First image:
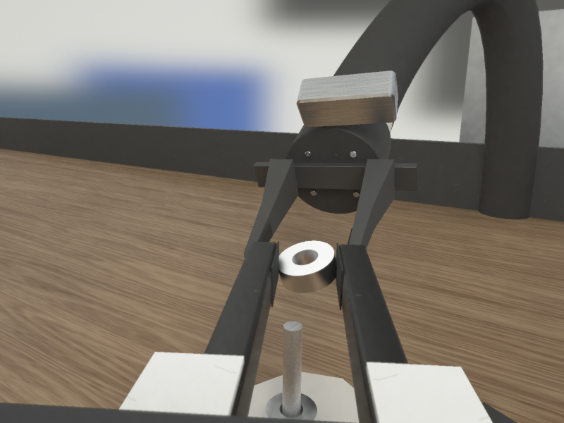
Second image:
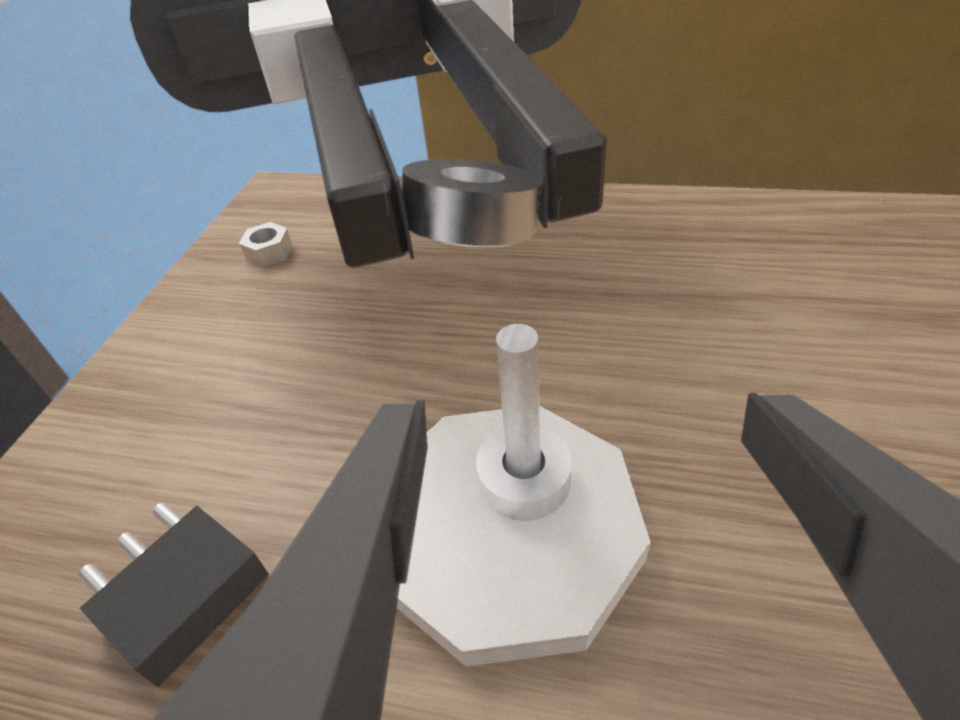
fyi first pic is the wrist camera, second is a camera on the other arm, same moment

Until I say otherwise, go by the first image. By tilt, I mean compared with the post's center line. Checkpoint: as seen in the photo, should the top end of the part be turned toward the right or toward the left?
right
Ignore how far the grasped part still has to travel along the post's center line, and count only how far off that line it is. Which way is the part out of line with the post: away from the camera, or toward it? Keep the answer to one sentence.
It is out of line toward the camera.
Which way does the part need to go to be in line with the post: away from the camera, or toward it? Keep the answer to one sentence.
It needs to go away from the camera.
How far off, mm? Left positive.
-7.4 mm
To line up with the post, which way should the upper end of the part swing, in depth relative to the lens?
Away from the lens
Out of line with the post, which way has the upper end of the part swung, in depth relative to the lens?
Toward the lens
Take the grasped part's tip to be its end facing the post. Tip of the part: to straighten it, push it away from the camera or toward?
Toward
